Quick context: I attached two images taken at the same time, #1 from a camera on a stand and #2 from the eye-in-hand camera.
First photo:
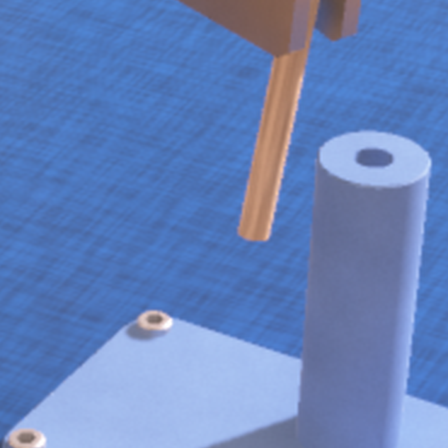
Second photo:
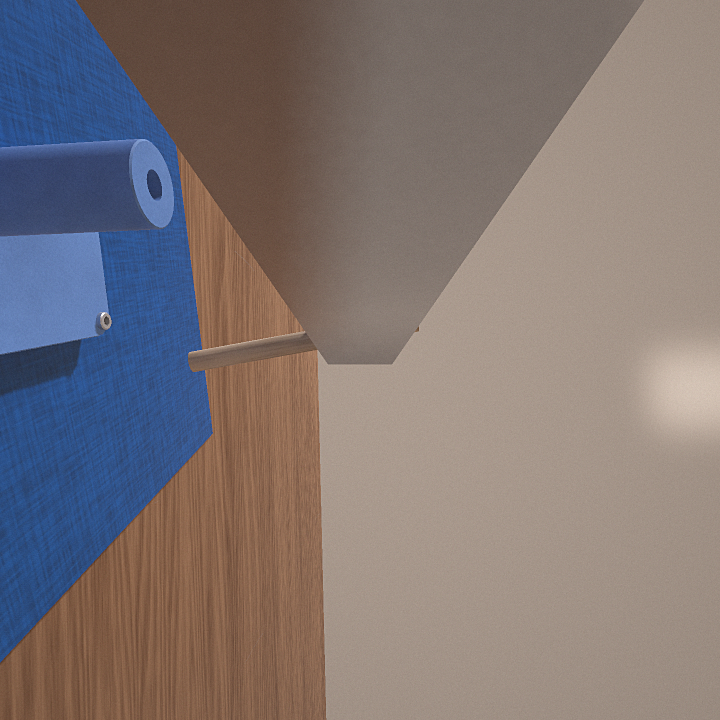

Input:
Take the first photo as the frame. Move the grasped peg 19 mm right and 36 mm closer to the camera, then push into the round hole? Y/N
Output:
No. That move goes the wrong way. Tilt the grasped peg's rear end 8 degrees left and 5 degrees closer to the camera, pivoting on its tip. Move the grasped peg 19 mm right and 36 mm farther from the camera. Then push it straight in.
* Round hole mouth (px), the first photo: (373, 157)
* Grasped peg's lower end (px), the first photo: (253, 234)
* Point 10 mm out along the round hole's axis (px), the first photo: (378, 105)
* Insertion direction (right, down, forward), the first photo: [0.00, 0.77, 0.63]
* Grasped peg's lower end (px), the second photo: (192, 362)
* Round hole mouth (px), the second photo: (154, 185)
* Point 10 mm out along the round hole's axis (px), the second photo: (197, 183)
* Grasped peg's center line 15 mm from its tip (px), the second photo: (253, 350)
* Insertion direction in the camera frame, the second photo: [-1.00, 0.02, 0.07]
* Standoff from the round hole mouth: 5 mm
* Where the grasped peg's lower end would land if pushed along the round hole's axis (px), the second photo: (170, 362)
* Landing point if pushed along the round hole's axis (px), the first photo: (251, 263)

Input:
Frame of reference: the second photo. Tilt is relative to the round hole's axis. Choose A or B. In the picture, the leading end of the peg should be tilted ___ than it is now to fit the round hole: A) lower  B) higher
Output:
B

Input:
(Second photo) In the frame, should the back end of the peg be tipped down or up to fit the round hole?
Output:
down
